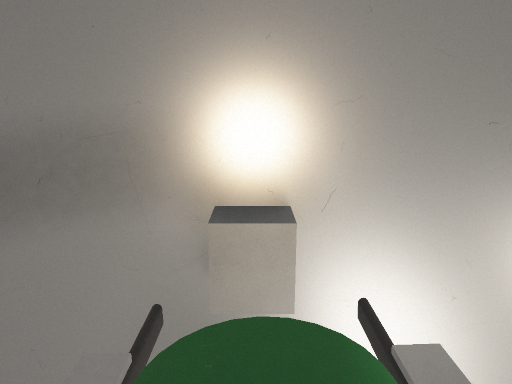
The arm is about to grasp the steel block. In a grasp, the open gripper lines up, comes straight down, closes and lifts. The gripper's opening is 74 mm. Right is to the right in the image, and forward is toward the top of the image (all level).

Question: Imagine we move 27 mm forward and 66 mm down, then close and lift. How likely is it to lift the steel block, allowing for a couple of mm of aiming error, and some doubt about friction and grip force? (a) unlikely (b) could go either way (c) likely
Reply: a
